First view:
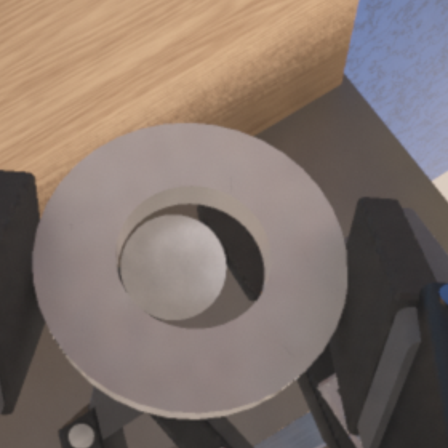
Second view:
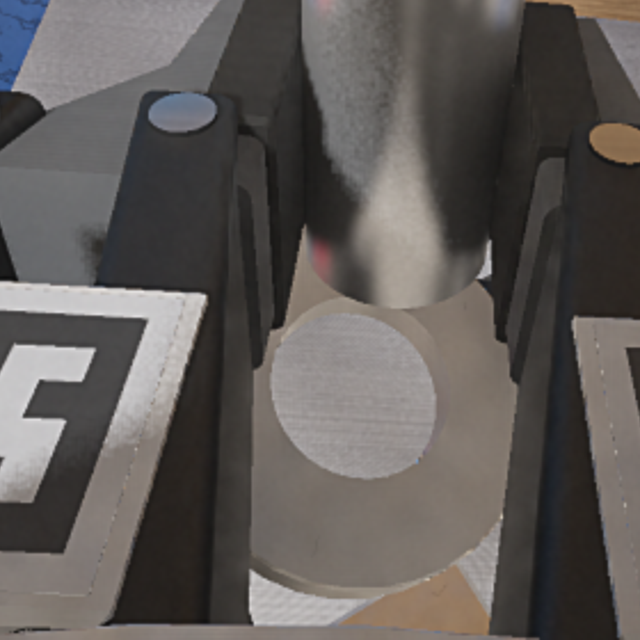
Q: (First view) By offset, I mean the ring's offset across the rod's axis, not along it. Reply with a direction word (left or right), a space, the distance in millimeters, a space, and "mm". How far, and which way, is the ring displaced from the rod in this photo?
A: right 3 mm
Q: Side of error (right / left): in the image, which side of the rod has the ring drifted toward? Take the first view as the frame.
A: Right
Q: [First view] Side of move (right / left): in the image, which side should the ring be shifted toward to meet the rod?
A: Left
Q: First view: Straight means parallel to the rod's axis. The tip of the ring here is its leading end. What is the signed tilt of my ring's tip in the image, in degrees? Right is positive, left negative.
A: -3.7°
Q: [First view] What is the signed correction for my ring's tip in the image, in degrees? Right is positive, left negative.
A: 3.7°
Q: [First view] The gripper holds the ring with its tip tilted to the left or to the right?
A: The tip is tilted to the left.
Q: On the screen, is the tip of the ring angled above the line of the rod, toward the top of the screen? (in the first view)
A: No
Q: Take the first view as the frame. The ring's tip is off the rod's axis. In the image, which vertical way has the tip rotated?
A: Down
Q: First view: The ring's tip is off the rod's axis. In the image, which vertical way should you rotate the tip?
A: Up
